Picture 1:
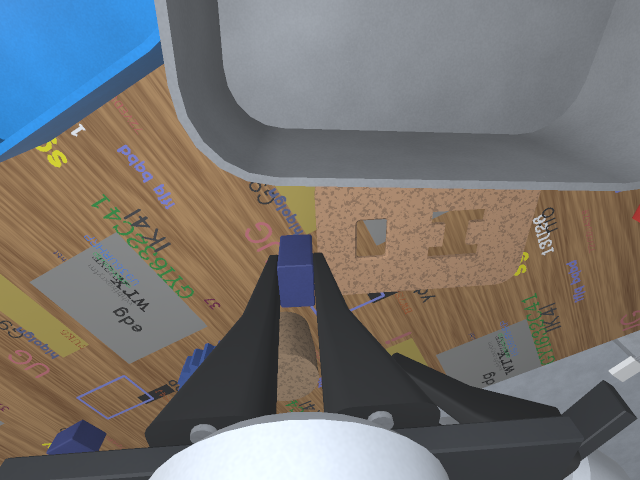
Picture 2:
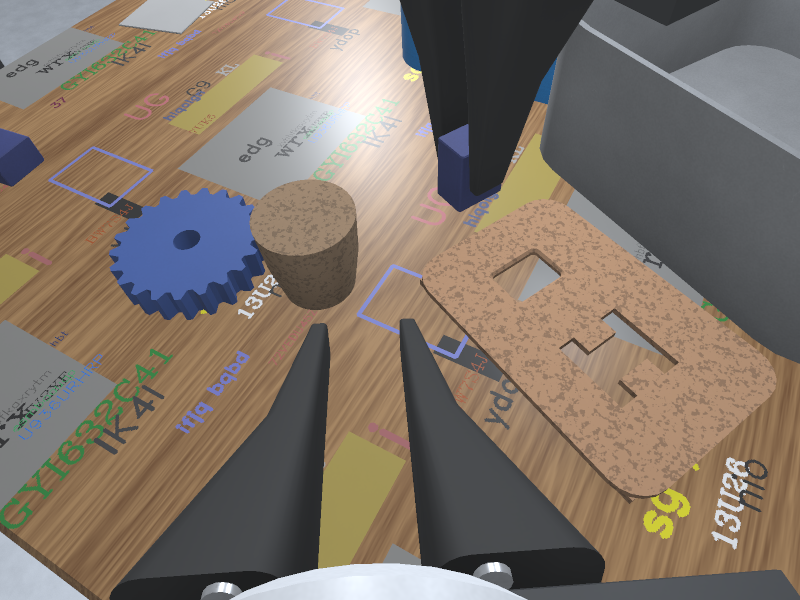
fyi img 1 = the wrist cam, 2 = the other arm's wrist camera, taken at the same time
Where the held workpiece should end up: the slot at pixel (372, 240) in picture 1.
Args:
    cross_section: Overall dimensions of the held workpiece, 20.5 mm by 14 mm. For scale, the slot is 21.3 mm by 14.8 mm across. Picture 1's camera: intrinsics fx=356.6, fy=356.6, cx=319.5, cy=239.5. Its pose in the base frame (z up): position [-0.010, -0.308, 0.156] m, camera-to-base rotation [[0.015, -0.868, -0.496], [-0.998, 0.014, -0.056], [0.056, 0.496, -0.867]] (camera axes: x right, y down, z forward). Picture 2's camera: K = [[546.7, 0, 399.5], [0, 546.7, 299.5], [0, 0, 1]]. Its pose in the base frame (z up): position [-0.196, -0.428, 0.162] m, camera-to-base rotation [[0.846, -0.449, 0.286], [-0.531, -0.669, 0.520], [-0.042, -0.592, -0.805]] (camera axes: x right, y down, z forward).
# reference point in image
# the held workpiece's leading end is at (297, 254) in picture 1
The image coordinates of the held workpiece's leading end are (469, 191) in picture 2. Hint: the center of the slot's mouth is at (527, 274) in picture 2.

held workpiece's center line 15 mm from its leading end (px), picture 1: (296, 272)
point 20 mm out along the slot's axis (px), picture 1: (380, 262)
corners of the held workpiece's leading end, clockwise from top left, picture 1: (280, 235), (310, 234), (312, 271), (284, 272)
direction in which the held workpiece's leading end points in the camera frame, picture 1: [-0.05, -0.49, 0.87]
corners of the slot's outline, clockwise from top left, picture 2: (491, 275), (534, 249), (563, 273), (519, 302)
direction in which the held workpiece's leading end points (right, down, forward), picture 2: [0.04, 0.60, 0.80]
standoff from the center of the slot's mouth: 12 mm
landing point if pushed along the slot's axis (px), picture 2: (467, 214)
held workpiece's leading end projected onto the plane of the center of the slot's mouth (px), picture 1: (297, 240)
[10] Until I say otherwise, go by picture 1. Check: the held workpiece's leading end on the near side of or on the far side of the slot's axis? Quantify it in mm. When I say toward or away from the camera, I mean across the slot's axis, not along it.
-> near side, 7 mm
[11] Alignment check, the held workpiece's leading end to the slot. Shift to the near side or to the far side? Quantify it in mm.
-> far side, 7 mm
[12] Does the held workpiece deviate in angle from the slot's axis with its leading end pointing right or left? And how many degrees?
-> right, 0.4°
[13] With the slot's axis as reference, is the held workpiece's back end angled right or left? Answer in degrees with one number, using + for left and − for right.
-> +0.4
